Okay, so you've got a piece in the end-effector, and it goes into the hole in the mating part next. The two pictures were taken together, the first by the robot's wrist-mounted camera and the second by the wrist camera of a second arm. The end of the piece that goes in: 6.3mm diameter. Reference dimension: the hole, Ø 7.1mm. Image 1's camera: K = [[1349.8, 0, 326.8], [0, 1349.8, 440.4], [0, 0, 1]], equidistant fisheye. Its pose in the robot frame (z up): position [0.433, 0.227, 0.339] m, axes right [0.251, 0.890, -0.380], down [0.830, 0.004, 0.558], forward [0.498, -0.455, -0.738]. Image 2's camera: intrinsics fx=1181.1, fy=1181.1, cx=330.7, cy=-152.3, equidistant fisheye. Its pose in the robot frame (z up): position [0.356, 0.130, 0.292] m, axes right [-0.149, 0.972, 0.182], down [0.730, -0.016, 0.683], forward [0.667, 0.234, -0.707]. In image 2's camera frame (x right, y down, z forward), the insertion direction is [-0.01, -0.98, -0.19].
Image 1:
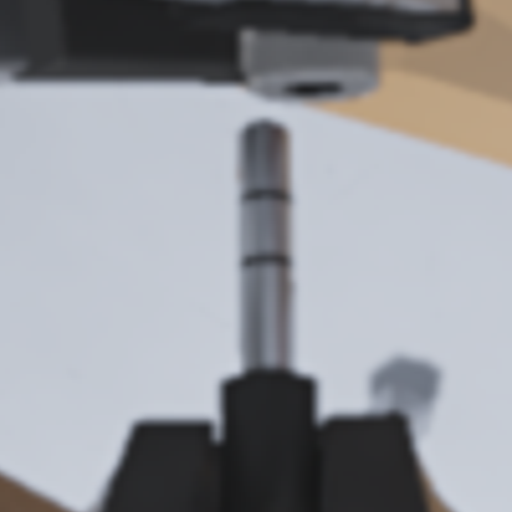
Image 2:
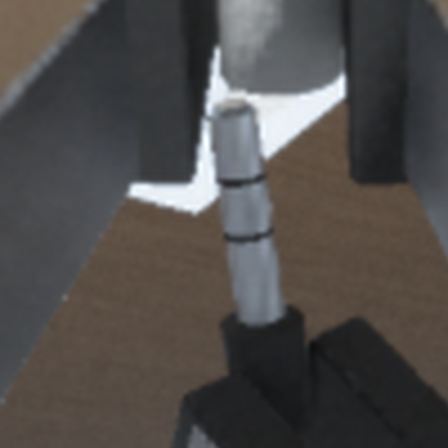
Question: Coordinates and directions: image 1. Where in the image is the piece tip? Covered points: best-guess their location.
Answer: (263, 126)
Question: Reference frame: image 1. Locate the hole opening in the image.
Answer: (313, 88)
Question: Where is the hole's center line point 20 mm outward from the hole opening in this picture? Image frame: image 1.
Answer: (321, 263)
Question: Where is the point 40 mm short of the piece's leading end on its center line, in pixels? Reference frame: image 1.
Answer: (271, 473)
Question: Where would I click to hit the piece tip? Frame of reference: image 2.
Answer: (230, 103)
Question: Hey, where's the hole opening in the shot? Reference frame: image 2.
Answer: (281, 73)
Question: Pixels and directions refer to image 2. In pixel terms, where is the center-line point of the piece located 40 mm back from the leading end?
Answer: (272, 385)
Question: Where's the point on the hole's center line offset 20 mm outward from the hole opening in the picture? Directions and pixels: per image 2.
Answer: (285, 214)
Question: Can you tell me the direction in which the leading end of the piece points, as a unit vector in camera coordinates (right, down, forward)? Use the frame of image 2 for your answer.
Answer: [-0.12, -0.99, -0.05]
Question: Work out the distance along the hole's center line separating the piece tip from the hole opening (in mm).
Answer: 3 mm
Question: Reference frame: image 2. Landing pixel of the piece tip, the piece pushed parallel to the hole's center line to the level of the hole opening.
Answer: (229, 78)
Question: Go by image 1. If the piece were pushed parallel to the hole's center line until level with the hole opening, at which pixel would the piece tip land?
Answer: (262, 97)
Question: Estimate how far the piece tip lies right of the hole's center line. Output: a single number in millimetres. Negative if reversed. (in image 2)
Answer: -6
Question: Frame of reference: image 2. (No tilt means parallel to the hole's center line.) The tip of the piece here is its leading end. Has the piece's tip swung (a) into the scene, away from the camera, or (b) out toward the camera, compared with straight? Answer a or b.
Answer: a
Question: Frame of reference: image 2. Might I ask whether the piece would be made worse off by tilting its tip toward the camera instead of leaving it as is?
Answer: No
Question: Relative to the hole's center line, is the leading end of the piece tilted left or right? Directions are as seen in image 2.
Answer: left
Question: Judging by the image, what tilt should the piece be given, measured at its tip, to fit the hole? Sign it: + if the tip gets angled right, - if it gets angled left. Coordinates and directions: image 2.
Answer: 5°
